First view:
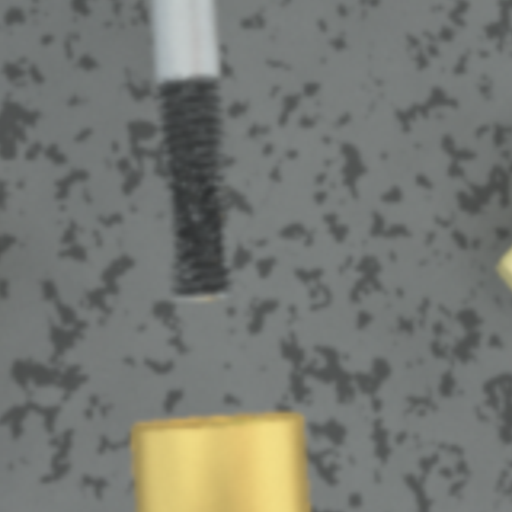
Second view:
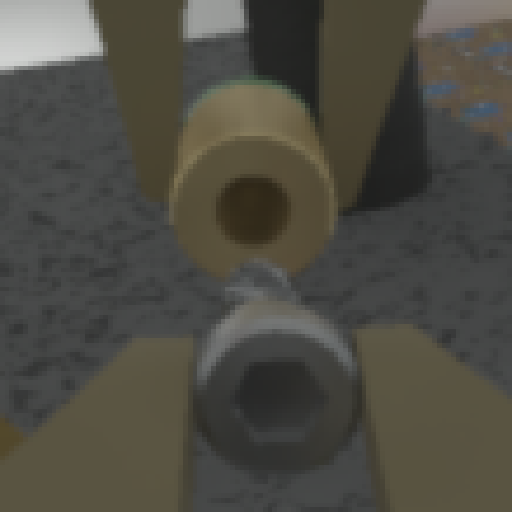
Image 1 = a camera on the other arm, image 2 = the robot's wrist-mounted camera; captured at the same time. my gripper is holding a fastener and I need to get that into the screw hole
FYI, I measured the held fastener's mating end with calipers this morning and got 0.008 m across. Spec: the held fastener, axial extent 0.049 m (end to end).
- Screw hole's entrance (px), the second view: x=253, y=211
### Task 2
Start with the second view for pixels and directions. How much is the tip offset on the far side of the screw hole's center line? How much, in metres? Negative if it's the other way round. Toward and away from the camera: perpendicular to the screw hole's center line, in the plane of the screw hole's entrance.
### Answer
0.006
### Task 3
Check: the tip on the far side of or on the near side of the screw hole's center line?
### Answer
Far side
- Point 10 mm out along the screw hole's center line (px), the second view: x=254, y=235
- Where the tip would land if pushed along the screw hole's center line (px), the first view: x=211, y=417
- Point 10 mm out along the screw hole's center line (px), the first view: x=210, y=327
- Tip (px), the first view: x=203, y=297
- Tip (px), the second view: x=259, y=295
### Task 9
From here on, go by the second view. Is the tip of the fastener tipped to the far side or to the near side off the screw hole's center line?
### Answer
Far side
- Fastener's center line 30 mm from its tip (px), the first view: x=185, y=37
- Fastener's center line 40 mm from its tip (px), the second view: x=274, y=376
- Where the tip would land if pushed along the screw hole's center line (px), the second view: x=256, y=258
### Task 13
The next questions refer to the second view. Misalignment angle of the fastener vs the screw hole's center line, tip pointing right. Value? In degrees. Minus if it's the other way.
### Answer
-1
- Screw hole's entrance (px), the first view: x=216, y=419
